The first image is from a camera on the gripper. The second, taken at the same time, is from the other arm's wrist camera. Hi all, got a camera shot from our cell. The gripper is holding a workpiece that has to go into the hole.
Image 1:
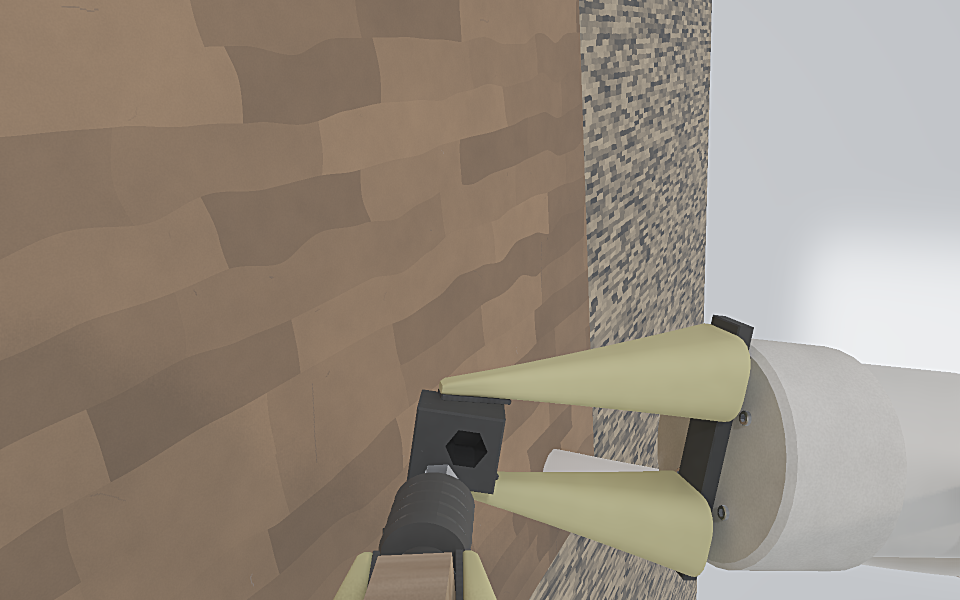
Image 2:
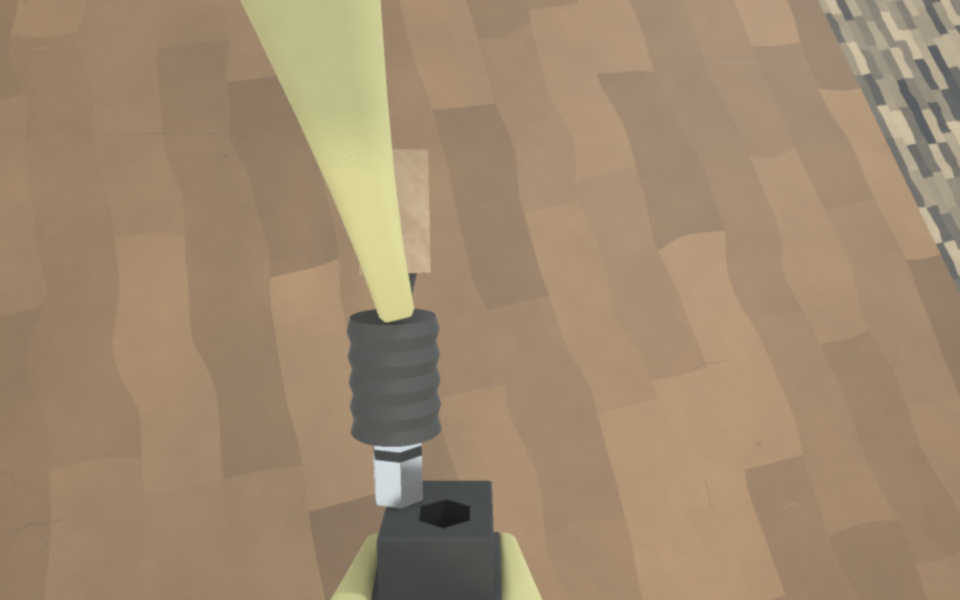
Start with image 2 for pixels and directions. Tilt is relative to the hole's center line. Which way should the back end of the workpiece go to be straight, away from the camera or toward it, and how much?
Toward the camera, 2 degrees.

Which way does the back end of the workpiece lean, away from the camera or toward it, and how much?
Away from the camera, 2 degrees.

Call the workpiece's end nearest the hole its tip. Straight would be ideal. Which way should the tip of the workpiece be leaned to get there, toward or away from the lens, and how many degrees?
Away from the lens, 2°

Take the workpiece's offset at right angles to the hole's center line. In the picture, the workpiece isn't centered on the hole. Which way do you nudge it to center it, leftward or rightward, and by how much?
Rightward, 10 mm

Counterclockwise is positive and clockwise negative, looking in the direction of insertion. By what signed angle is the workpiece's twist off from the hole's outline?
+13°

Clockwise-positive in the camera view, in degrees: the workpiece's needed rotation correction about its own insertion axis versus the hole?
13°

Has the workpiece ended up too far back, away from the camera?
Yes
